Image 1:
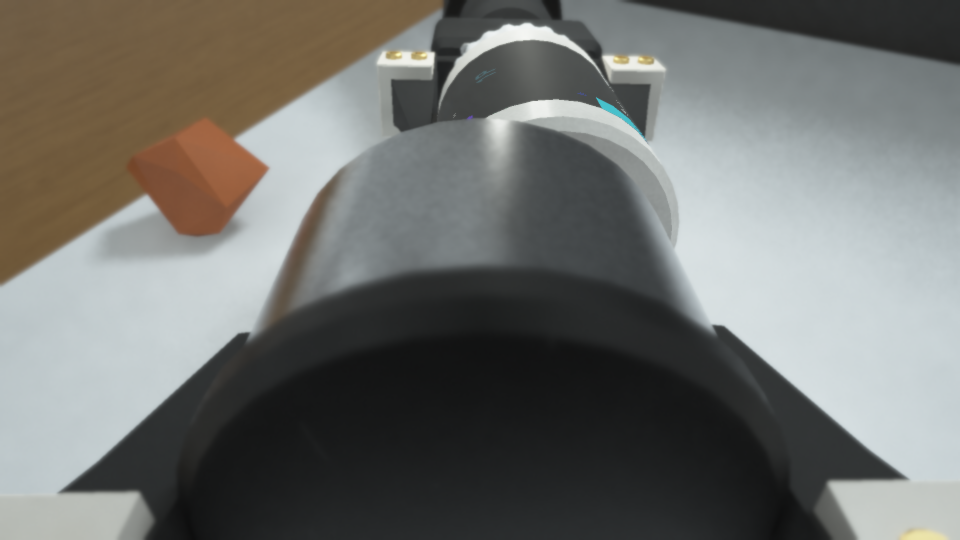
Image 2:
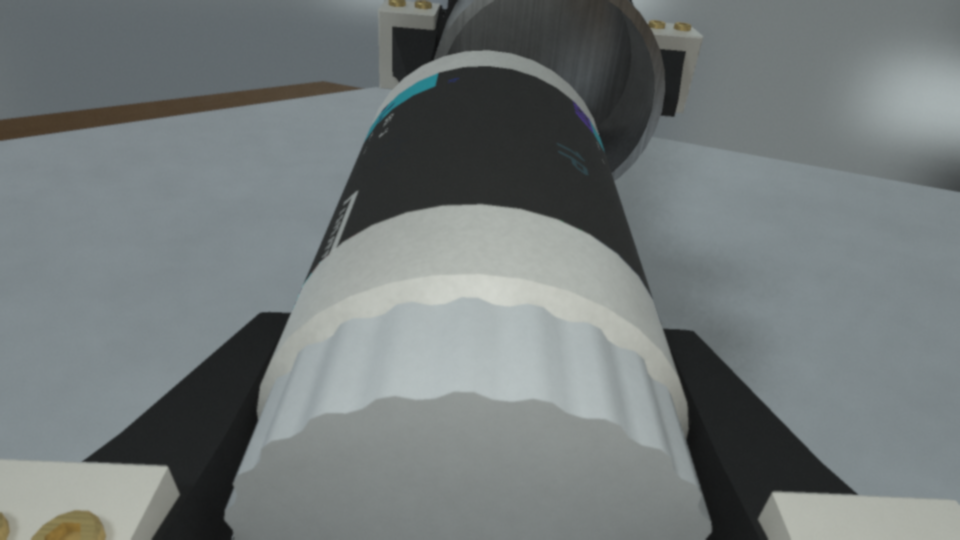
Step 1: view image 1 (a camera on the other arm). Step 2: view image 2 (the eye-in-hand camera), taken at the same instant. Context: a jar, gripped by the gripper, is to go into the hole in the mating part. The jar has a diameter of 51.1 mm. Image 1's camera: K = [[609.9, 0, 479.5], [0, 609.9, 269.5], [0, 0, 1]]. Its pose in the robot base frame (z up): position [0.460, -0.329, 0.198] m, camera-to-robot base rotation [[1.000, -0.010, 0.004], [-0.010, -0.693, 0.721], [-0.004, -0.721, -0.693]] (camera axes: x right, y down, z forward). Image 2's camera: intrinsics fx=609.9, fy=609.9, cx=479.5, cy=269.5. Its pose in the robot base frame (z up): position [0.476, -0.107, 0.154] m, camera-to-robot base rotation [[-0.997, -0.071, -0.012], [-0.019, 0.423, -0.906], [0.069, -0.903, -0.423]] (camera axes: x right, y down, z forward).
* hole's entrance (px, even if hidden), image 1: (480,297)
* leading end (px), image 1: (551,245)
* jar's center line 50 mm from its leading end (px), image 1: (530,149)
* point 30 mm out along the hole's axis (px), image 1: (479,204)
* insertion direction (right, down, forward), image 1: [0.01, 0.58, -0.82]
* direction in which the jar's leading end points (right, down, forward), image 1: [0.02, 0.54, -0.84]
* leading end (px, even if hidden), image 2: (483,166)
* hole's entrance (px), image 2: (545,101)
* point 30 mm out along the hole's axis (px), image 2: (554,148)
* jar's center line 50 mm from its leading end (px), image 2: (477,311)
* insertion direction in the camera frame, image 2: [0.03, -0.55, 0.83]
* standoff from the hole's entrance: 25.7 mm
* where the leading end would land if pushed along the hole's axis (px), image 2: (486,124)
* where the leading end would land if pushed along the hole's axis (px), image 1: (568,330)

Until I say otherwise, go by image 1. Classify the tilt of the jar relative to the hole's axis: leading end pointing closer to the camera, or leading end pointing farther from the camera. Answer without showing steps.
closer

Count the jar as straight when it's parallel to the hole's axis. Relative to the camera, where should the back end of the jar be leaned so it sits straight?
Toward the camera

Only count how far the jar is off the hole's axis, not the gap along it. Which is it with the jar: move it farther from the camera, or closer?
Move it closer to the camera, 8.8 mm.

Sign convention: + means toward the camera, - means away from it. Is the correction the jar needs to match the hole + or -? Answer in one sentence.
The correction is +.

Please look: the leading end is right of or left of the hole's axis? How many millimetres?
right, 13.4 mm

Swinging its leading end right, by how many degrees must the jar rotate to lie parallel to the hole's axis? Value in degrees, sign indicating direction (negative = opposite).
-1
